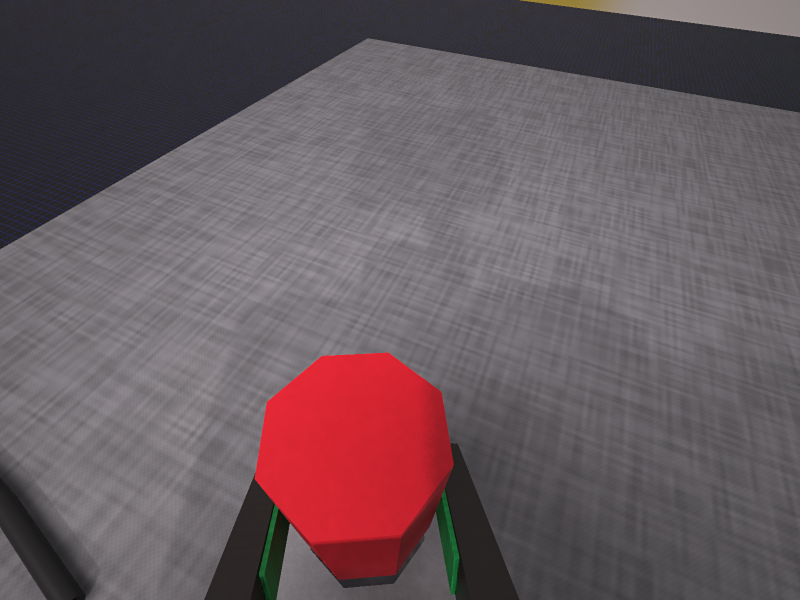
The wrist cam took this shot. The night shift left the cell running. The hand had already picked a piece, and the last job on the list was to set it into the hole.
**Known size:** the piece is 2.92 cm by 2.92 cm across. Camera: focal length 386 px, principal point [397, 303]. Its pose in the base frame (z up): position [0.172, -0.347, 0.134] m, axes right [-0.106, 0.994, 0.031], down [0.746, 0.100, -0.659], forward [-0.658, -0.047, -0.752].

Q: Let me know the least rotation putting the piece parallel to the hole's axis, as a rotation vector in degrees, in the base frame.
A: [0, 0, 0]
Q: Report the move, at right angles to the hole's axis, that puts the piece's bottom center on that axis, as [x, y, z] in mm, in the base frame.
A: [-0.2, 0.0, 0.0]
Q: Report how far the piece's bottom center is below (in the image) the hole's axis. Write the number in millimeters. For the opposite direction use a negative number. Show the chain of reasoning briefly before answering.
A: Bottom at [365, 502], hole at [367, 518]
Gap along the axis ≈ 16.3 mm
Pushed straight in, it lands at [367, 519]
Its miss has a component of 0.8 px down in the image
Scale that way ≈ 4.15 px/mm
Offset = 0.8 / 4.15 = 0.2 mm
=> 0.2
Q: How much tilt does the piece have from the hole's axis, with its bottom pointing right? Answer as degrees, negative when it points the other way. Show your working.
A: Bottom at [365, 502]
30 mm back along its center line: [359, 457]
If it were straight, that would be at [360, 457]
The difference has a component of 1.2 px left
At about 5.58 px/mm, that's 1.2 / 5.58 = 0.2 mm
Its top leans asin(0.2 / 30) = 0° that way
=> 0
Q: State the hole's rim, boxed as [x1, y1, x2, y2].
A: [310, 461, 423, 587]
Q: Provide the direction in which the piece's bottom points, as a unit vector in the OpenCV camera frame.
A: [-0.02, 0.66, 0.75]
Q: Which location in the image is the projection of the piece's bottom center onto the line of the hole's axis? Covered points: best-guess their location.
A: [365, 501]
